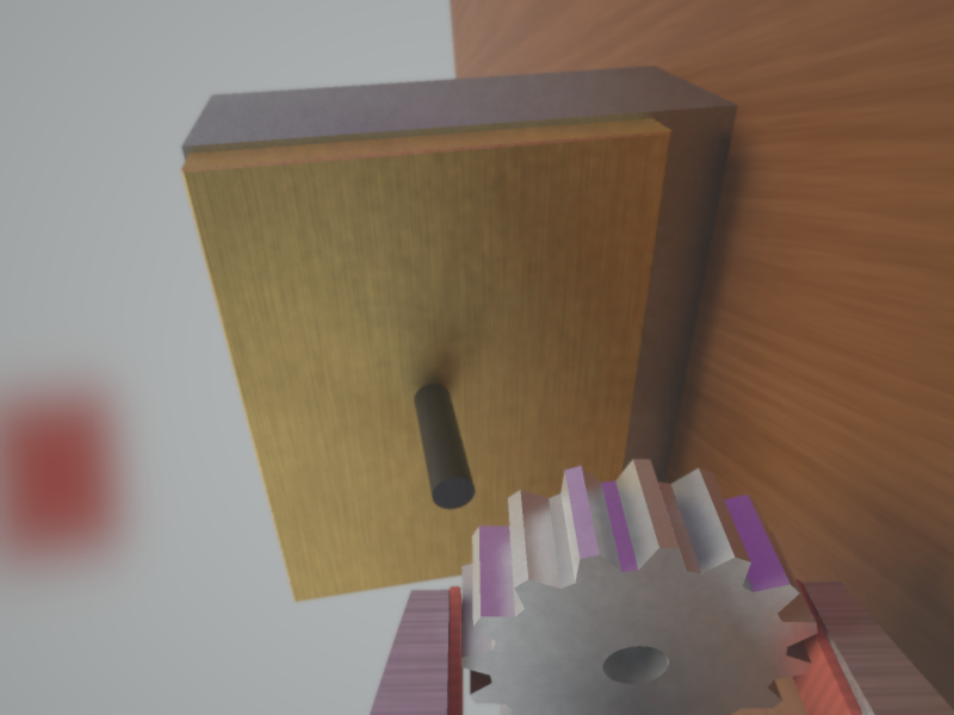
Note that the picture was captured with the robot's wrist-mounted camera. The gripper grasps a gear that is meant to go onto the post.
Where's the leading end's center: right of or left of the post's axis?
right
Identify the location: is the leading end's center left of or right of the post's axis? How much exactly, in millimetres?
right, 23 mm
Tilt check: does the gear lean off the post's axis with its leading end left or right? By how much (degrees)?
right, 10°
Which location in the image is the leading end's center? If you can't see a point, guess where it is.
(615, 574)
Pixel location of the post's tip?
(453, 493)
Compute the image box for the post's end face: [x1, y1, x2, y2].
[432, 477, 474, 509]
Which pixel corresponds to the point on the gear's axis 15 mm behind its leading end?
(634, 658)
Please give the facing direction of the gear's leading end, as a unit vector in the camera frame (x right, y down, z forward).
[0.00, -0.56, 0.83]
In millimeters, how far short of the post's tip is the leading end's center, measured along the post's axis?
29 mm
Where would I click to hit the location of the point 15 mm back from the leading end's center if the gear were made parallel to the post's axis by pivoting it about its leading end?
(652, 657)
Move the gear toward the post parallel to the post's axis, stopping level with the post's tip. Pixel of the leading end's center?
(564, 457)
